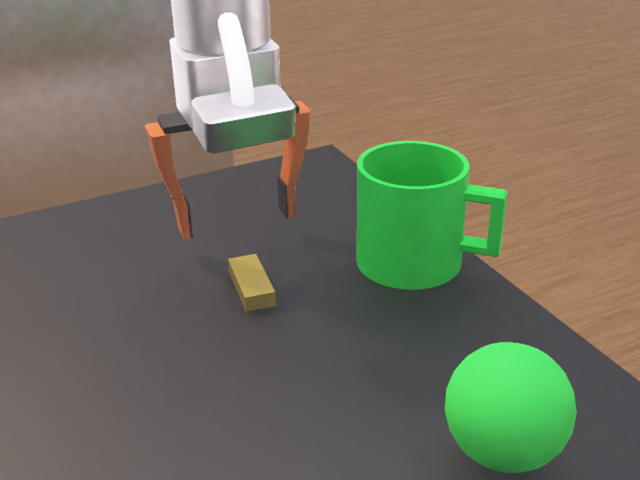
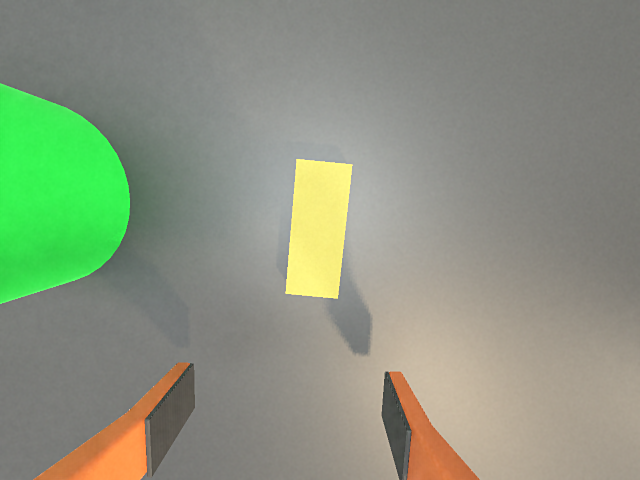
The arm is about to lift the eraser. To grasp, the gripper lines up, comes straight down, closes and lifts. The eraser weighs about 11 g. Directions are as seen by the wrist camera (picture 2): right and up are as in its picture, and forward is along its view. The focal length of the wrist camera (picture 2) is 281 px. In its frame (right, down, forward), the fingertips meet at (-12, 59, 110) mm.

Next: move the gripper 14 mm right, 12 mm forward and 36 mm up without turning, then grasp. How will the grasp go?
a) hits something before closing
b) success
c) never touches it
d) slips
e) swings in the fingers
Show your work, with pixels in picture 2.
Open fingertips: (238, 289) and (408, 296)
Their height above the table: 4 mm
Way in: clear.
The fingers overlap it by 8 mm from their tips.
Width at the pads: 21 mm
Once gripped, the pads press on it head-on.
Weight: about 11 g
Center of mass: (318, 229), 24 mm horizontally from the middle of where it's gripped
The pads can hold that.
Answer: b
